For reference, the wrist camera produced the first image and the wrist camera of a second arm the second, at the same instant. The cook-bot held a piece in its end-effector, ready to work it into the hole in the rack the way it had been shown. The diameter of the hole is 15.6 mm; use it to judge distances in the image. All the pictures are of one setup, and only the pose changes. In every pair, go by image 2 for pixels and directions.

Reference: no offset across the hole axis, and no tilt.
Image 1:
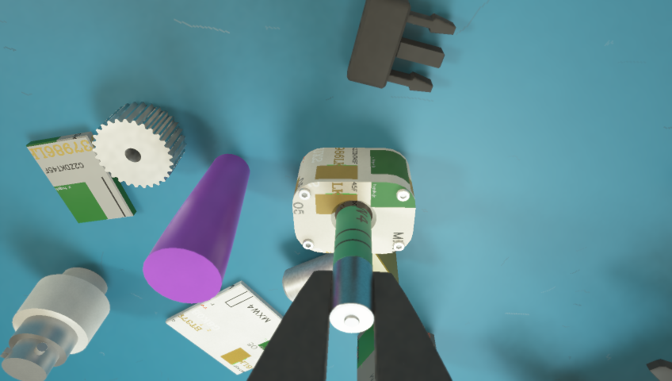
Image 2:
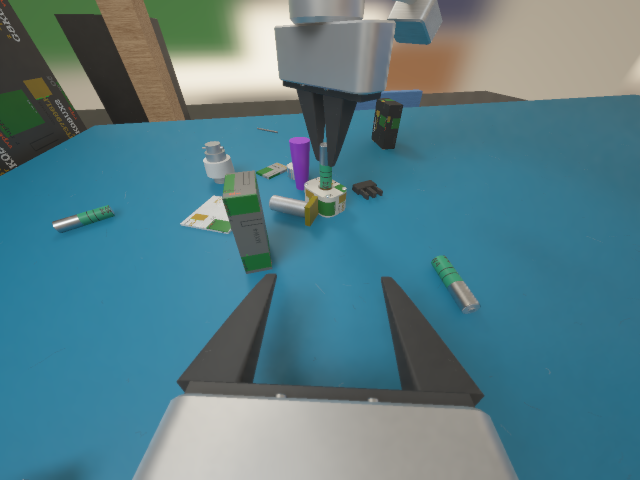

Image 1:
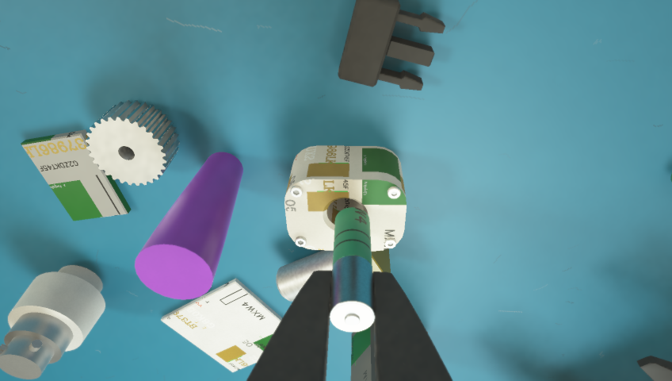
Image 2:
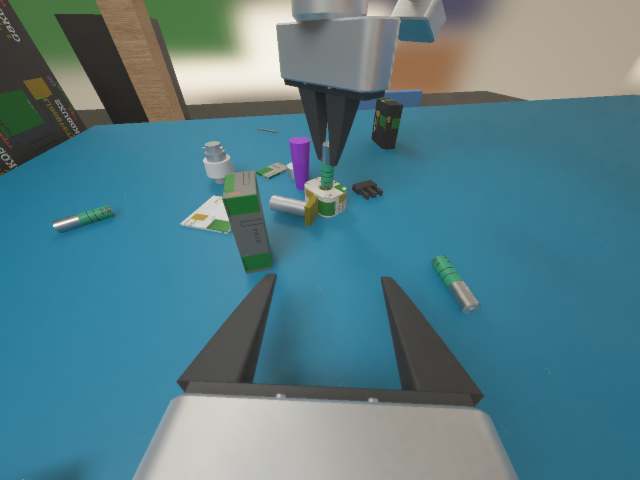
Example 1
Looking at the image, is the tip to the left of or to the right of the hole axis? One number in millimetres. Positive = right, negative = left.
1.3
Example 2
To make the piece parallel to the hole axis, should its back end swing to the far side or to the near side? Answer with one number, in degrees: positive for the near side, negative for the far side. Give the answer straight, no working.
1
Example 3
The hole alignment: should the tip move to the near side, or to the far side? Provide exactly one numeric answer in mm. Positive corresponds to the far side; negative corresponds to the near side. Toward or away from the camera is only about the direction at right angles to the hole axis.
2.8
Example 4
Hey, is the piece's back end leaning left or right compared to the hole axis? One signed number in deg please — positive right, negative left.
2
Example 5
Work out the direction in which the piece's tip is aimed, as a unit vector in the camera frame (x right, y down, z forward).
[-0.03, 0.78, 0.63]

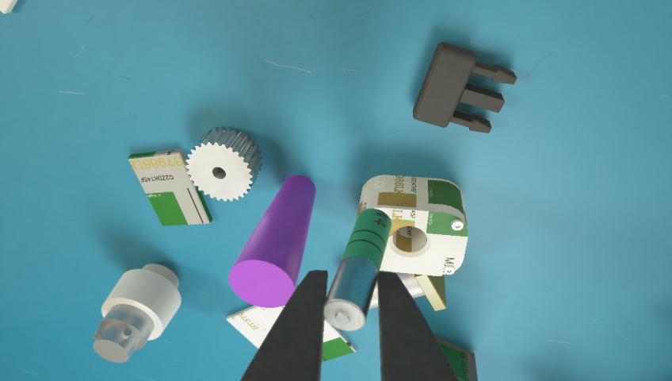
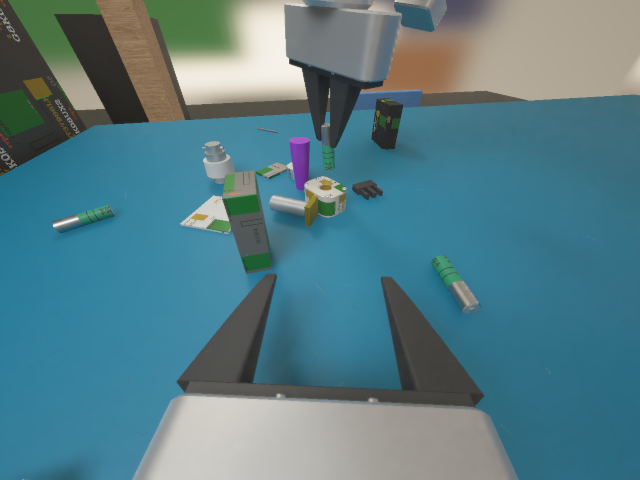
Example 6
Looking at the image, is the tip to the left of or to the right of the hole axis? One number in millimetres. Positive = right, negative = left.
3.9
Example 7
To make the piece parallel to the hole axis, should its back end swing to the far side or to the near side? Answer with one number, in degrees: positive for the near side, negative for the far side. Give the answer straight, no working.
6
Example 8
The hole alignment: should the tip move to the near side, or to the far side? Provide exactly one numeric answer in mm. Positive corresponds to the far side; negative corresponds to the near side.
-24.5
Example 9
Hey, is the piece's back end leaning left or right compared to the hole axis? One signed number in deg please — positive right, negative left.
-4
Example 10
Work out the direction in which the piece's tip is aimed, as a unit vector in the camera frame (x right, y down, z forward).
[0.07, 0.83, 0.56]

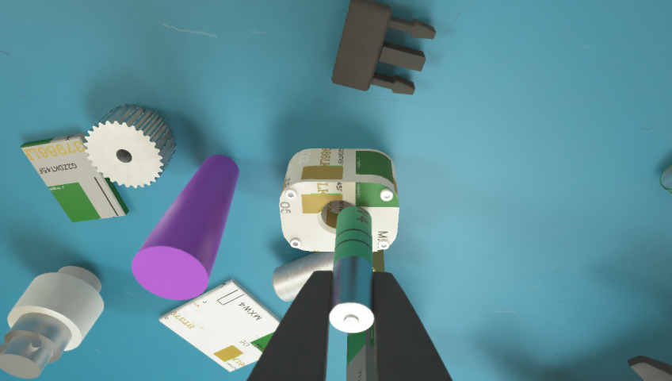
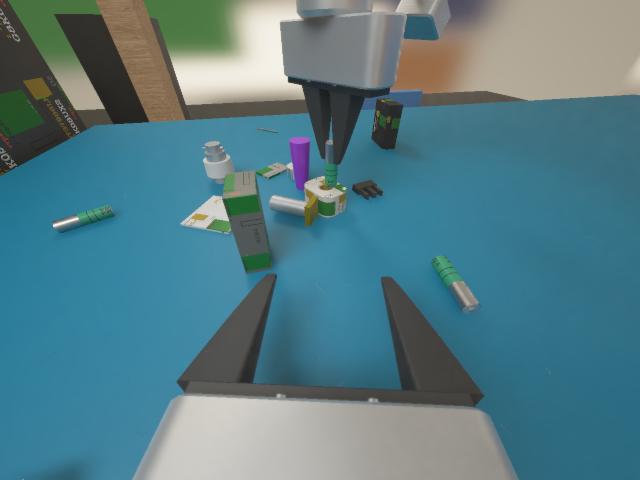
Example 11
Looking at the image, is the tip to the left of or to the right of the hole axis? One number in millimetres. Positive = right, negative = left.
6.0
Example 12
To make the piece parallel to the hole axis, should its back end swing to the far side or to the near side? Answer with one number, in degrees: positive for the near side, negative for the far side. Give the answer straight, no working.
1
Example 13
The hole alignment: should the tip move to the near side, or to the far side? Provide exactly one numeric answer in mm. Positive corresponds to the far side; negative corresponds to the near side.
3.2
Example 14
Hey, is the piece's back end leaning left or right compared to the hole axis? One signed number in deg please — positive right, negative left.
0
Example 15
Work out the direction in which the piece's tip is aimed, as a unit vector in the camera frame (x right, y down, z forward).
[0.00, 0.78, 0.63]

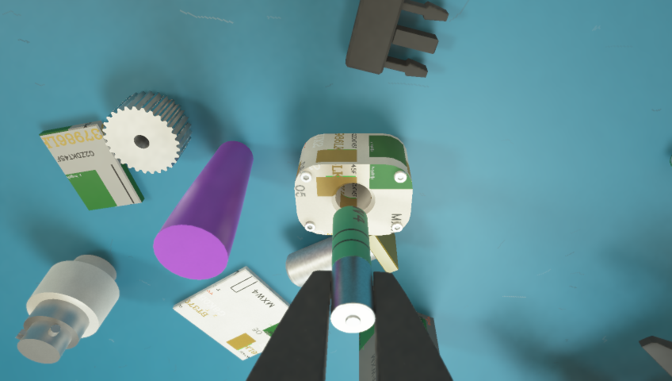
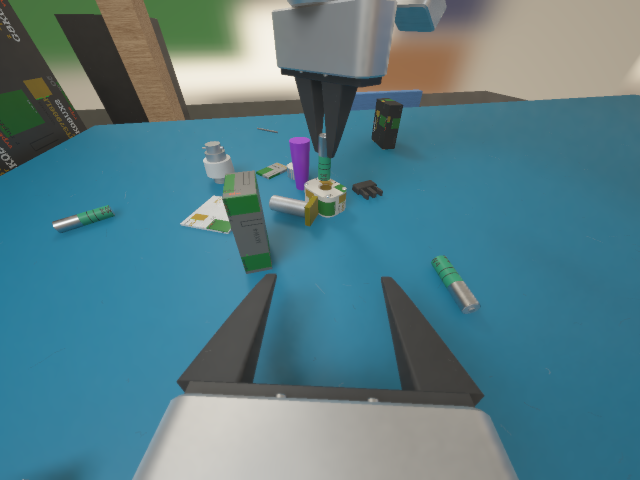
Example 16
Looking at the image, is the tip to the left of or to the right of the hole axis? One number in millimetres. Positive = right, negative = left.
-2.1
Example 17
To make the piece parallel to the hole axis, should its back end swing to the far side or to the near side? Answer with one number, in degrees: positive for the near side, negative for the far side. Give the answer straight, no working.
-1
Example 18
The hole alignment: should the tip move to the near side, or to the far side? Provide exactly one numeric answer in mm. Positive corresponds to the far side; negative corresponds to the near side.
0.3
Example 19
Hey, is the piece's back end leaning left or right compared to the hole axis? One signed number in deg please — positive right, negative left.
1
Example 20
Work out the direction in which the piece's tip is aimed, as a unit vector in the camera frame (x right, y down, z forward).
[-0.02, 0.75, 0.66]

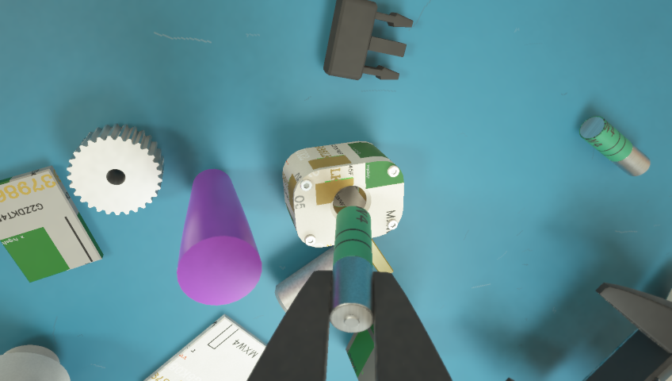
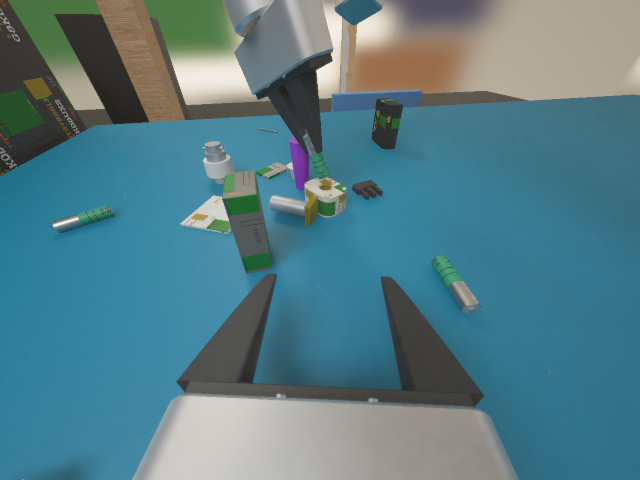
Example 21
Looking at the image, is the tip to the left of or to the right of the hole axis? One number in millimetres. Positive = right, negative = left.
-2.5
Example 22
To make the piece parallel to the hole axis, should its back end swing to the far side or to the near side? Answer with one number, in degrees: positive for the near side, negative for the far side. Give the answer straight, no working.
9
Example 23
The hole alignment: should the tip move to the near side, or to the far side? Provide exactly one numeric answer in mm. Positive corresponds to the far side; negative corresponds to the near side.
-1.6
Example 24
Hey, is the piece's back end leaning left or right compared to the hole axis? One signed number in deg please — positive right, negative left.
-20
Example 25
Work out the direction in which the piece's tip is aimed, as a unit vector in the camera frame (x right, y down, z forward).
[0.34, 0.81, 0.48]
